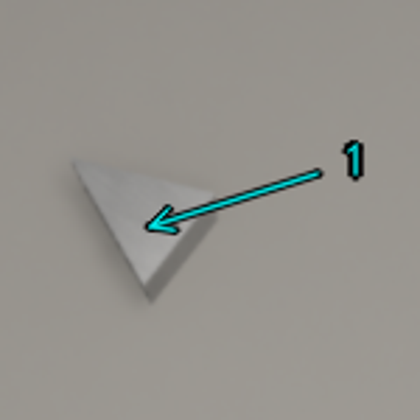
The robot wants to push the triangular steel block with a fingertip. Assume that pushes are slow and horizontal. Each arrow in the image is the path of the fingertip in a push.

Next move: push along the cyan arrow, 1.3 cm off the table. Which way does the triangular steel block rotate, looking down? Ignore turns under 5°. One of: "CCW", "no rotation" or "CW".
CW
